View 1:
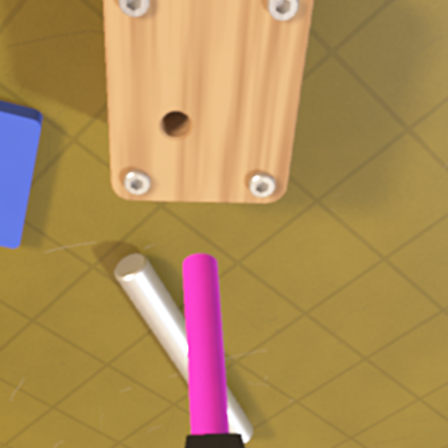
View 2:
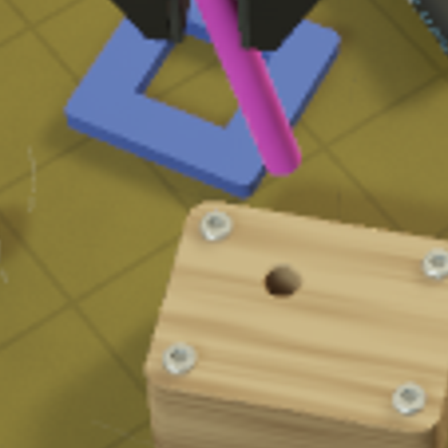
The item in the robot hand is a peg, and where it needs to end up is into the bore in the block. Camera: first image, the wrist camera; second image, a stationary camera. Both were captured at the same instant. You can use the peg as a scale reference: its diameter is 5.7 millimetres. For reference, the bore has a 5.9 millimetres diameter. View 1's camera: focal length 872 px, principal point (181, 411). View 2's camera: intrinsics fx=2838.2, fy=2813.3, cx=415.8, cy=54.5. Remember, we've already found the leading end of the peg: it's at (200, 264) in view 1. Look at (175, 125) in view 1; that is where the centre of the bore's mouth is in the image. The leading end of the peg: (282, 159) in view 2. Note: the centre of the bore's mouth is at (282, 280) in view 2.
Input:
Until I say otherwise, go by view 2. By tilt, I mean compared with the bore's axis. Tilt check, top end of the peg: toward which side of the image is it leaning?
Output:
Left

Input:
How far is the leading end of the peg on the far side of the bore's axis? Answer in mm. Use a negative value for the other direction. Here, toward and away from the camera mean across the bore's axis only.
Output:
-4.5

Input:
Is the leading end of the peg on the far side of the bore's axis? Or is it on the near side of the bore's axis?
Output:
near side
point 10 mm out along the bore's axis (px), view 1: (175, 155)
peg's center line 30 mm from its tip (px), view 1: (209, 425)
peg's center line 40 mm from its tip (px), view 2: (220, 9)
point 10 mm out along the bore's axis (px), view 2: (280, 249)
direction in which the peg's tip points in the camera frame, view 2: [0.18, 0.57, 0.80]
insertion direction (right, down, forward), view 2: [-0.02, 0.58, 0.81]
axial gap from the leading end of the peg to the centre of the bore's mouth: 43.3 mm
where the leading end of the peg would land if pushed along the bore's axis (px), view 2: (287, 303)
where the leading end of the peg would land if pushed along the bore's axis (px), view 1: (197, 117)

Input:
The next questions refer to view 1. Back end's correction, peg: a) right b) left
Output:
b

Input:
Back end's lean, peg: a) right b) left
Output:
a
